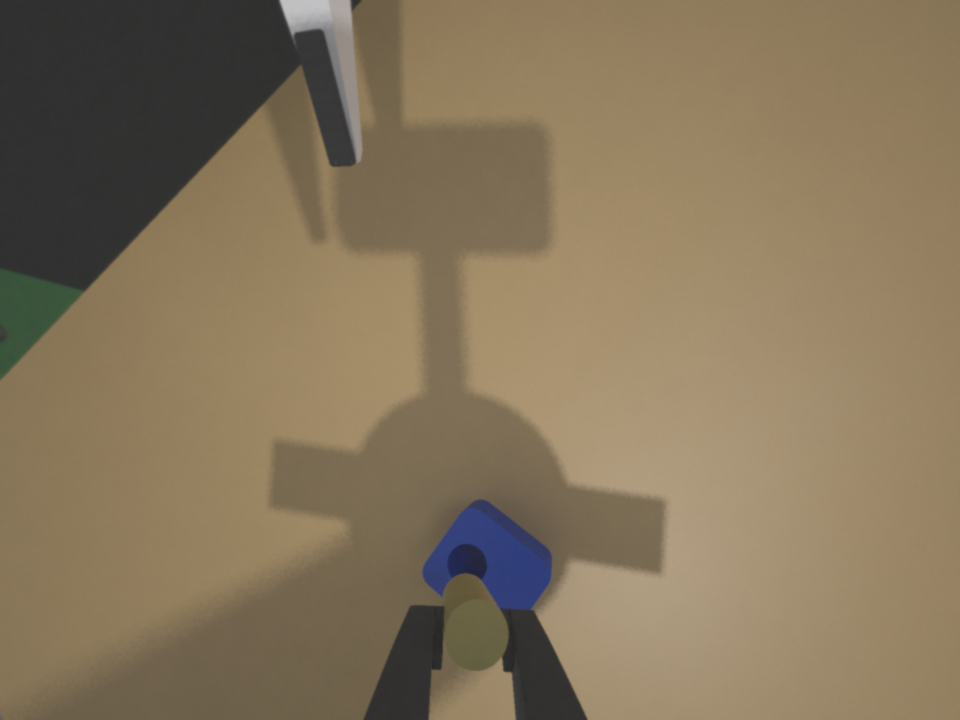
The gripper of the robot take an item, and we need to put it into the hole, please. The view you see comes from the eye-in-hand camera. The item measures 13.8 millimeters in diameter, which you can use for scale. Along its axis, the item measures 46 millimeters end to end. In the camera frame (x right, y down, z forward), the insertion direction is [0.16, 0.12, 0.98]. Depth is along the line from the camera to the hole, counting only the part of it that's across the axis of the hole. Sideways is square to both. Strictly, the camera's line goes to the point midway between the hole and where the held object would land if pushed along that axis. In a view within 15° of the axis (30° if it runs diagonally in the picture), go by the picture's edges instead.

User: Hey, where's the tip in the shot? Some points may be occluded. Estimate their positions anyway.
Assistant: (465, 598)

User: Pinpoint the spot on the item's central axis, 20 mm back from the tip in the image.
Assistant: (469, 611)

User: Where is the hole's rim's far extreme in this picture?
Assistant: (456, 582)

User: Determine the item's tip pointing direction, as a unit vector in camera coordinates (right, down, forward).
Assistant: [-0.08, 0.29, 0.95]

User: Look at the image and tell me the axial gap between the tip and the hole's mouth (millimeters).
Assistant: 30.8

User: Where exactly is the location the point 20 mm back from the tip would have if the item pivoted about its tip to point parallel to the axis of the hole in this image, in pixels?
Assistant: (450, 625)

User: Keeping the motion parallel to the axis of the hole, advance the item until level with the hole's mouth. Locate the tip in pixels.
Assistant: (481, 568)

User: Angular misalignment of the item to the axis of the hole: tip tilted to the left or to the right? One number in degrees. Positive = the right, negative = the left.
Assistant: -7

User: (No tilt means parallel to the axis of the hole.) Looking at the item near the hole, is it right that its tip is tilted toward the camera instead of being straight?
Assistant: No

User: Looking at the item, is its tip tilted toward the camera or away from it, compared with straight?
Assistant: away
